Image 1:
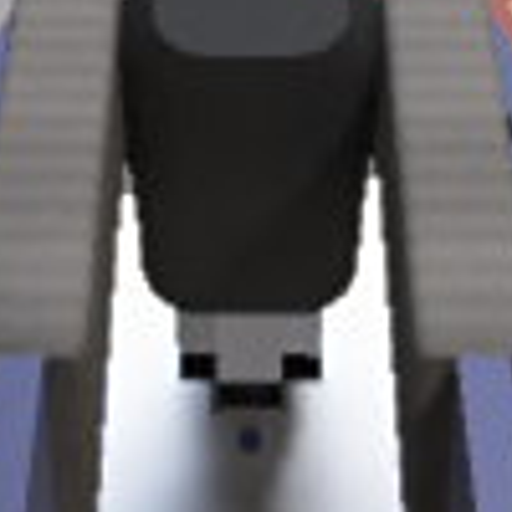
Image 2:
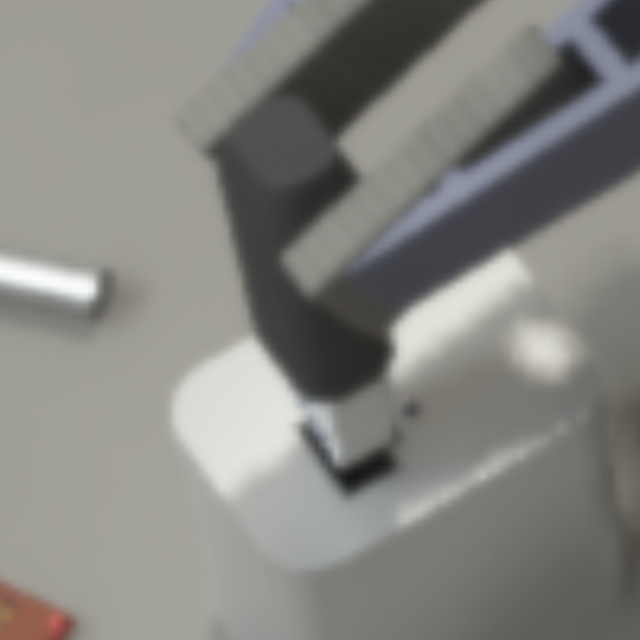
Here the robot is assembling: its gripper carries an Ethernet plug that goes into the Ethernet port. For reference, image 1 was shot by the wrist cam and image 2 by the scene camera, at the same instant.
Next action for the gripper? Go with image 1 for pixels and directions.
It's lined up and straight, so guide it straight in.
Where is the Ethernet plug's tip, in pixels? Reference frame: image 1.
(249,316)
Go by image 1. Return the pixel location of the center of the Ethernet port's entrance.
(249,340)
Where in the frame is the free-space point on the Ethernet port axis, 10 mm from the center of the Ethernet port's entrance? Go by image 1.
(249,294)
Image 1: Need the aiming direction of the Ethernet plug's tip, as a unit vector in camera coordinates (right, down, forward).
[0.00, 0.56, 0.83]
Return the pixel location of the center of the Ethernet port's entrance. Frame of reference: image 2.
(347,447)
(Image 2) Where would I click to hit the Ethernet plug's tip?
(342,419)
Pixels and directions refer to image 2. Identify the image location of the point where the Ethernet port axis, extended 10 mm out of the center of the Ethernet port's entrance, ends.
(337,397)
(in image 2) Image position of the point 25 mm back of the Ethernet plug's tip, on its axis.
(314,290)
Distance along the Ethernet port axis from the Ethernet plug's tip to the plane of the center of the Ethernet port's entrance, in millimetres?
5.6 mm
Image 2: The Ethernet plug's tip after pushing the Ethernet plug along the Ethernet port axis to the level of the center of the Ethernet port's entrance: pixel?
(348,447)
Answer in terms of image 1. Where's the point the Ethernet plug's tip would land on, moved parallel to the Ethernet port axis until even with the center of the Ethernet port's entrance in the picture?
(249,341)
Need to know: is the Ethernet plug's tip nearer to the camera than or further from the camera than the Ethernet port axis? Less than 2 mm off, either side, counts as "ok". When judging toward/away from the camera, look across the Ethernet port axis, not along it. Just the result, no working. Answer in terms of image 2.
ok
